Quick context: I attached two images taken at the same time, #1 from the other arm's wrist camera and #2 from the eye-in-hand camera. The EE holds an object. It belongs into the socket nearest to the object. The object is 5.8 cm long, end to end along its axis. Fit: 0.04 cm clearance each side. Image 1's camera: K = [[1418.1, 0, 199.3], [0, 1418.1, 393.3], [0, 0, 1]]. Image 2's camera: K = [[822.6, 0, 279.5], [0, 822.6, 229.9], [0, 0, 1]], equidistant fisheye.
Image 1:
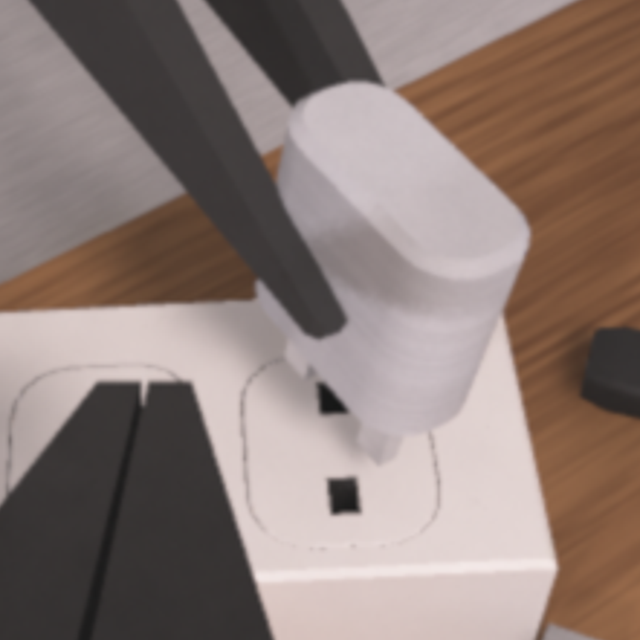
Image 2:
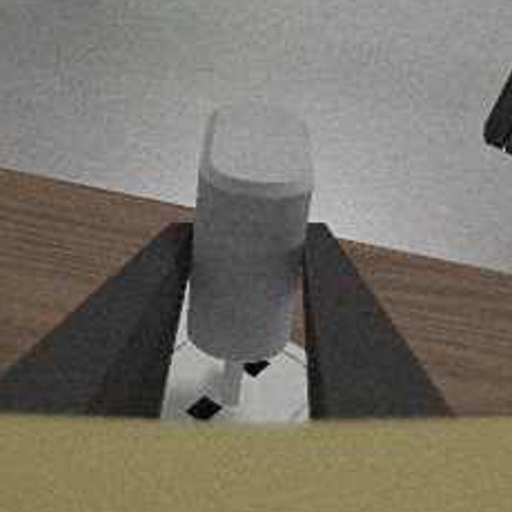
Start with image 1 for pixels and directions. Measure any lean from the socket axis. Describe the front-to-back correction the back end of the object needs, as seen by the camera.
Leaning toward the camera
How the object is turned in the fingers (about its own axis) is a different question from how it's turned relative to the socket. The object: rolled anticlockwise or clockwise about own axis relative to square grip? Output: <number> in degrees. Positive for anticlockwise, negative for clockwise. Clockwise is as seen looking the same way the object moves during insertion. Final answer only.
+1
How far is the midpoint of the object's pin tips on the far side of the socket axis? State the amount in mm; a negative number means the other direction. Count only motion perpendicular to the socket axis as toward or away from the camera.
+2.4
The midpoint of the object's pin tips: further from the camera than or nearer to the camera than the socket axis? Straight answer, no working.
Further
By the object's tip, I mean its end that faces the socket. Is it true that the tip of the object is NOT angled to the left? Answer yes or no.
no
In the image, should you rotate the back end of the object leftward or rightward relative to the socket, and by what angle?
Leftward, 8°
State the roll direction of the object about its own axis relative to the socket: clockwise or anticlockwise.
Anticlockwise
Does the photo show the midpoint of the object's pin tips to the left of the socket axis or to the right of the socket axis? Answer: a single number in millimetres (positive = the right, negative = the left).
-0.4
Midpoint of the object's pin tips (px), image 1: (338, 407)
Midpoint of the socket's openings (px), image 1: (338, 445)
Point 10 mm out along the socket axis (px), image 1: (340, 412)
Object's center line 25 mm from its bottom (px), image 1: (365, 316)
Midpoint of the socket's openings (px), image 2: (229, 386)
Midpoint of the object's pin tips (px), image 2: (231, 367)
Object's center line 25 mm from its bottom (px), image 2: (241, 278)
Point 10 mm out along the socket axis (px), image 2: (238, 357)
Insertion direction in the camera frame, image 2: [-0.24, 0.81, 0.53]
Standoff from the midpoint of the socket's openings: 8.3 mm
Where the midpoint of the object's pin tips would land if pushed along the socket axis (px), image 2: (224, 391)
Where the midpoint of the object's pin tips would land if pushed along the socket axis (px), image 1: (336, 434)
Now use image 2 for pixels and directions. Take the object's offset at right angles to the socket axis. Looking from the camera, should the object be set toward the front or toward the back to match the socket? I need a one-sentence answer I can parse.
It should be set toward the back.
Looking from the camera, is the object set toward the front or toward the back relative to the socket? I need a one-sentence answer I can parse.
It is set toward the front.
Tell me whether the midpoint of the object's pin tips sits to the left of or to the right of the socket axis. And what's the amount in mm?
0.9 mm left
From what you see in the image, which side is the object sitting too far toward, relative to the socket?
The left
